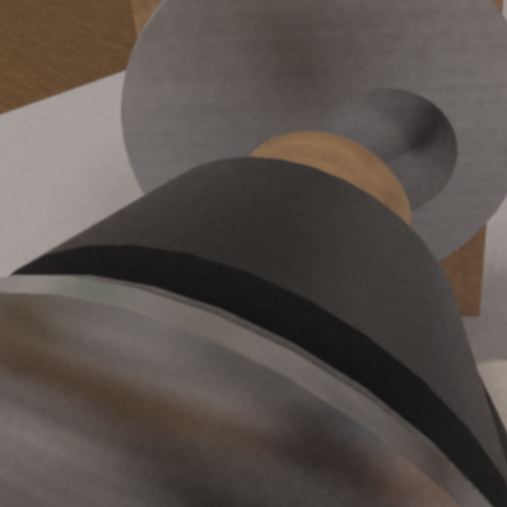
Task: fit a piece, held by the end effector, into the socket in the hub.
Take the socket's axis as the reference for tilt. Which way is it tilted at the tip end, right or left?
right
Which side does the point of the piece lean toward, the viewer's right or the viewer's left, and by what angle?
The viewer's right, 15.5°
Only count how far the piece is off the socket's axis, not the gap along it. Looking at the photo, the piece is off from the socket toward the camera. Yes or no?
Yes
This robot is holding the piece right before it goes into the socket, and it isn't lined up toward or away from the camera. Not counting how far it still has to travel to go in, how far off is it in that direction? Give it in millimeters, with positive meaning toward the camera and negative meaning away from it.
+8 mm
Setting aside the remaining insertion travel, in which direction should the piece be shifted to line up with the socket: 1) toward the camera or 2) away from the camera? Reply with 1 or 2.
2
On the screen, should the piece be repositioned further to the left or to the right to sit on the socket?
It should be repositioned further to the right.
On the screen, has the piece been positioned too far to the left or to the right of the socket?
It has been positioned too far to the left.
